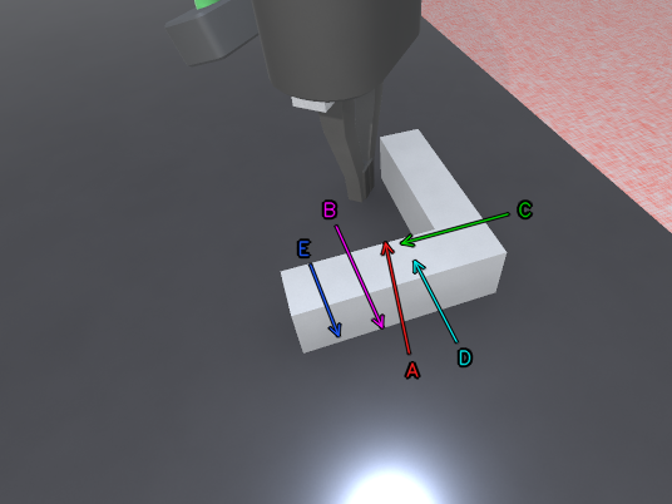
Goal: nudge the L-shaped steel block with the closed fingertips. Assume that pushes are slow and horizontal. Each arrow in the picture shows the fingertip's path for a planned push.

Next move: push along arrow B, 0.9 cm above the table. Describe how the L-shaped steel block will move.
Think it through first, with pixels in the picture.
The push goes from [336, 226] to [381, 327].
In the picture, it goes mostly down.
The center of mass is at [409, 238]. Projected to the push's height, it's at [409, 248].
The push's line passes left of the center of mass.
Pushing down, left of the center of mass, turns it counterclockwise.
Answer: It slides, and turns counterclockwise by about 30° (seen from above).
